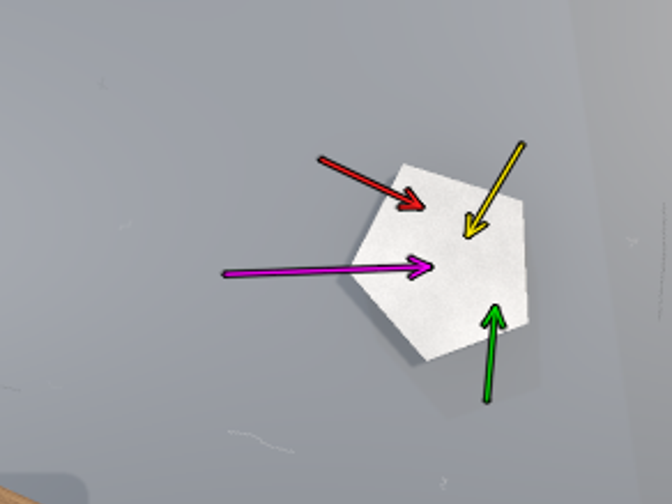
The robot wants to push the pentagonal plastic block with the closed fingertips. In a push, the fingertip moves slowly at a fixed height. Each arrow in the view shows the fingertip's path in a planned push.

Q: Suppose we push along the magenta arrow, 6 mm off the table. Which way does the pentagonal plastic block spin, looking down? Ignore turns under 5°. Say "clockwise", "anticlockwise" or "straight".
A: straight
